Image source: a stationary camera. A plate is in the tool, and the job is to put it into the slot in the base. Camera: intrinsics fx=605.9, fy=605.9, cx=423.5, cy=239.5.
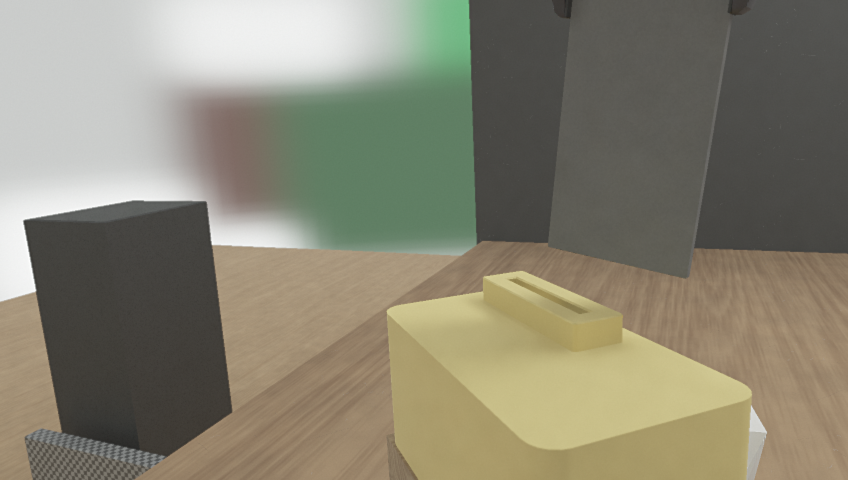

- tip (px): (613, 261)
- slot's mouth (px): (544, 293)
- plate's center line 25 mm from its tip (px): (624, 178)
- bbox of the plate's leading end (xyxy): [547, 245, 689, 279]
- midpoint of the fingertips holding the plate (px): (644, 16)
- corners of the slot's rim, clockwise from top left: (506, 278), (515, 276), (591, 311), (580, 313)
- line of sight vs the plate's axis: 74 degrees
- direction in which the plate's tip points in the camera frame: [-0.04, 0.96, 0.26]
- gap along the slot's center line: 12.7 mm
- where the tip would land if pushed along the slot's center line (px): (613, 301)
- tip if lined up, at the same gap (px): (544, 255)

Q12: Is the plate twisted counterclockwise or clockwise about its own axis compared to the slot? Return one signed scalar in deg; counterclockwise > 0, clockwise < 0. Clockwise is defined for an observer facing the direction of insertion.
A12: 29

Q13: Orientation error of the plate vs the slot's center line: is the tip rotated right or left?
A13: left

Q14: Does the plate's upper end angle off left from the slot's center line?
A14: no

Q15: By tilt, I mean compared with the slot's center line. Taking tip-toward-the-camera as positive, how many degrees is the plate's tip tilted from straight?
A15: -2 degrees

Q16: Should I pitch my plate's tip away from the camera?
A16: No.

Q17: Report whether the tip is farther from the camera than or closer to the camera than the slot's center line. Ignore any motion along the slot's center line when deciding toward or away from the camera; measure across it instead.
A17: closer

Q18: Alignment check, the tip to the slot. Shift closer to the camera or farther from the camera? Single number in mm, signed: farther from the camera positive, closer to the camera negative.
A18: 7.2
